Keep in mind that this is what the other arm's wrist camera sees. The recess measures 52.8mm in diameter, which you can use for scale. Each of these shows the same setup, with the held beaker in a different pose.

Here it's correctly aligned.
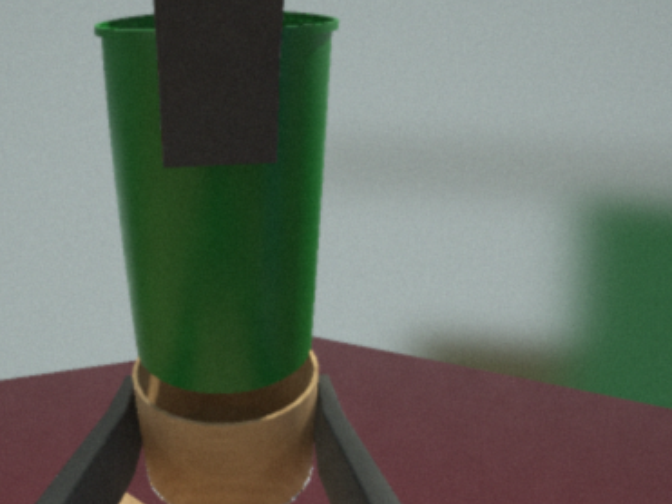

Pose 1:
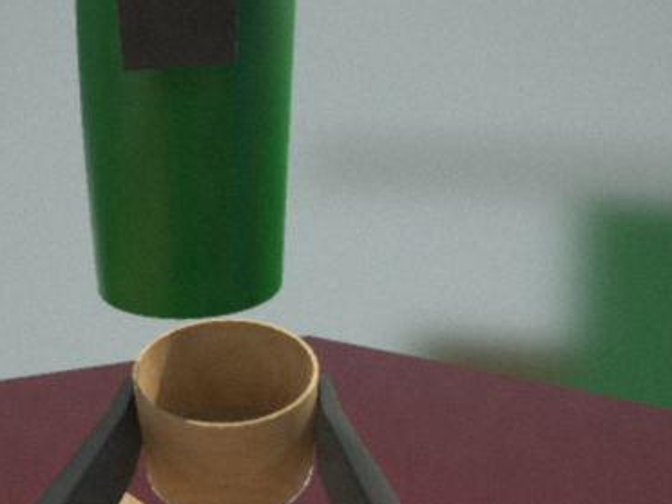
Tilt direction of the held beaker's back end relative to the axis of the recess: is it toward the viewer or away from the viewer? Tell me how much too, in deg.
6 degrees away
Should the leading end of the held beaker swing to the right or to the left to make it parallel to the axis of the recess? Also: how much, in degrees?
1 degree right

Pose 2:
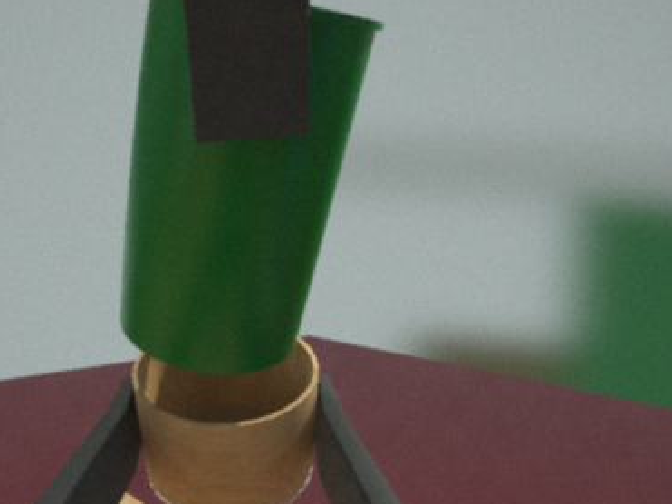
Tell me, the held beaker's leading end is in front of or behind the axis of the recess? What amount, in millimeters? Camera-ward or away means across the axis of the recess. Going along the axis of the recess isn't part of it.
0 mm
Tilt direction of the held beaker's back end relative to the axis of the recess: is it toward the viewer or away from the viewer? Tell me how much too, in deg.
1 degree away
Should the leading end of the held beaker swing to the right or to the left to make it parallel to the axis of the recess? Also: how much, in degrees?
10 degrees right
